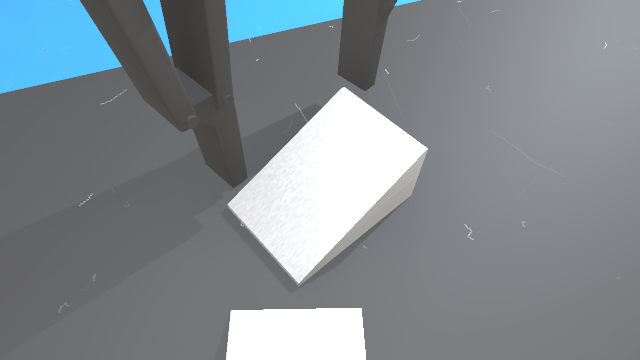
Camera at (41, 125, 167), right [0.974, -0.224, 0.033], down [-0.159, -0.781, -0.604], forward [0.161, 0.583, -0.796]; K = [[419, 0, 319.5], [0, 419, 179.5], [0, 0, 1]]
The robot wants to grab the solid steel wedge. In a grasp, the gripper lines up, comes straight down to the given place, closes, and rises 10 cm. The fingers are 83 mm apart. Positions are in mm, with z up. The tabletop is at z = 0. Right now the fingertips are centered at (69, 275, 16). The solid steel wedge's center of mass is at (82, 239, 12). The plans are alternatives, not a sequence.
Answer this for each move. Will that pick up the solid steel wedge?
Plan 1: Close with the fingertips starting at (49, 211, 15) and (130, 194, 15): No.
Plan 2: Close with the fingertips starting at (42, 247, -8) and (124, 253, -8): No.
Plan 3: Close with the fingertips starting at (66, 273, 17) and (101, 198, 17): Yes.
